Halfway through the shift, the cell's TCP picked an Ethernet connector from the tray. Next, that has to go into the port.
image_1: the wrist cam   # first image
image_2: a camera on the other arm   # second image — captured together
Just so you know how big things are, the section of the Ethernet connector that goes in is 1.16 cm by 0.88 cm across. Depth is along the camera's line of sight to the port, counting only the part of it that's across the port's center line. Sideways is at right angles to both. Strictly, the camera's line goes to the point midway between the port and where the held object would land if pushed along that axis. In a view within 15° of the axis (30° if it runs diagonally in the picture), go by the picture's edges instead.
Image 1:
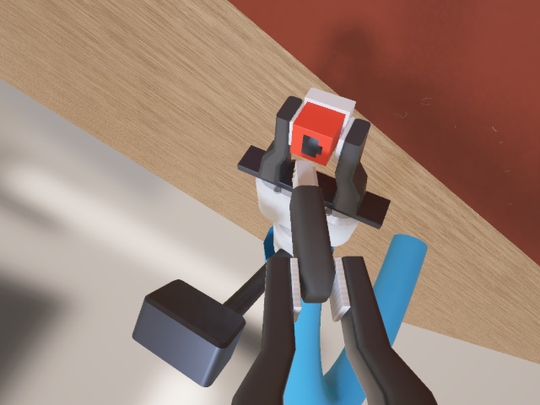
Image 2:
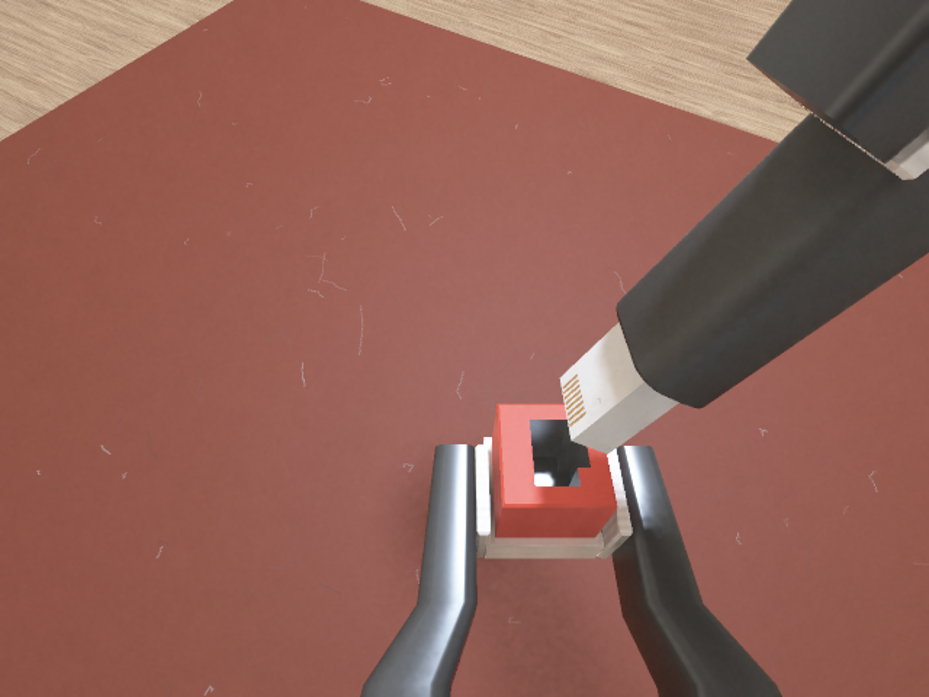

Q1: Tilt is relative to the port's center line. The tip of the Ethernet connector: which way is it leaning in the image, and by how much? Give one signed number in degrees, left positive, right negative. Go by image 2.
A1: 22°

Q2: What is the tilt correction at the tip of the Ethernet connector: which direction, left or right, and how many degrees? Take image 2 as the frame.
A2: Right, 22°

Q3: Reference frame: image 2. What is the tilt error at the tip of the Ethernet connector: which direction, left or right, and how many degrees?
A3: Left, 22°

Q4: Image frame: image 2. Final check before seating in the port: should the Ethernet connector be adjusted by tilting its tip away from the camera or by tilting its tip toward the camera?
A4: It should be adjusted by tilting its tip 20° away from the camera.

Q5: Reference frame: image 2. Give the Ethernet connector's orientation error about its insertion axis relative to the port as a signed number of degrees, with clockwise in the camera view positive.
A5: 2°

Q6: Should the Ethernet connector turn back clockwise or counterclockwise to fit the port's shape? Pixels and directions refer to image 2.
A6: counterclockwise

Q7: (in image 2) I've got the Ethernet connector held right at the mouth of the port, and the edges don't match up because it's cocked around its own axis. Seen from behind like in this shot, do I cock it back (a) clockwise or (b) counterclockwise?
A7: b

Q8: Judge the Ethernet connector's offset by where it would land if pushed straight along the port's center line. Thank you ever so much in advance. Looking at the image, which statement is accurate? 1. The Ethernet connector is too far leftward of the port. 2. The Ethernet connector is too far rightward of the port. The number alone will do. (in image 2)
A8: 2
